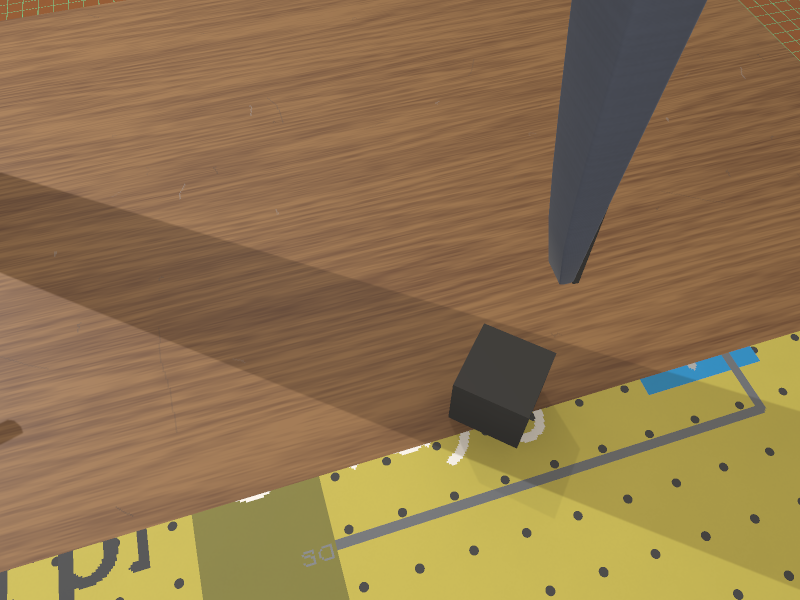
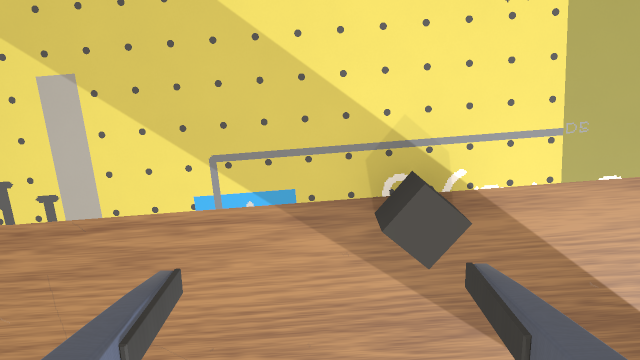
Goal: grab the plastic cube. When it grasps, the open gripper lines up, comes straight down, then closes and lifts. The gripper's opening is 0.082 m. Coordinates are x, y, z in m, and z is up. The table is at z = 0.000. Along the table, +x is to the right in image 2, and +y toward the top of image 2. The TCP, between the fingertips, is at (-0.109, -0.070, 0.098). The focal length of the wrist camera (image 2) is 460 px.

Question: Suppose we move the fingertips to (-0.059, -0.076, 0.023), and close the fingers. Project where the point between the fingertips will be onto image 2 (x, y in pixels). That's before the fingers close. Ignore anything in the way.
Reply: (431, 216)

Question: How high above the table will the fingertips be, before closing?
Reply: 0.023 m

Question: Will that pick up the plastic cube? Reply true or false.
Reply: true
